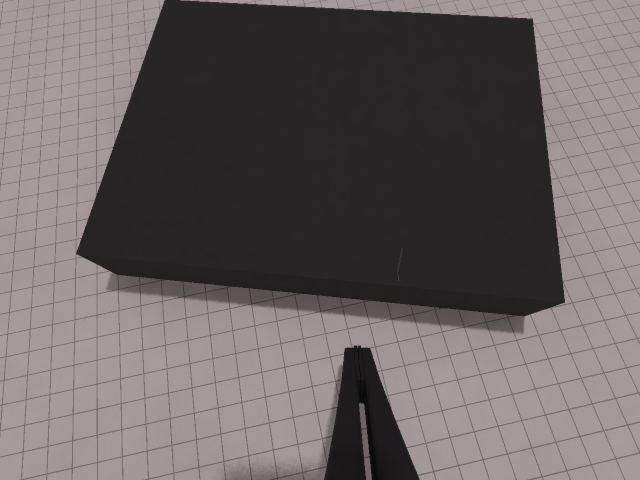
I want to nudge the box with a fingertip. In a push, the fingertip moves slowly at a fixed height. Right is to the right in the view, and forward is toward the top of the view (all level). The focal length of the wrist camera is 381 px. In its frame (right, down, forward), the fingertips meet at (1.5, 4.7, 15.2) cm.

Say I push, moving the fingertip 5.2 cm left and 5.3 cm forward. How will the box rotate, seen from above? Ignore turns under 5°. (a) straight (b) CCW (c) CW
c

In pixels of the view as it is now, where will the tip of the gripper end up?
(237, 234)
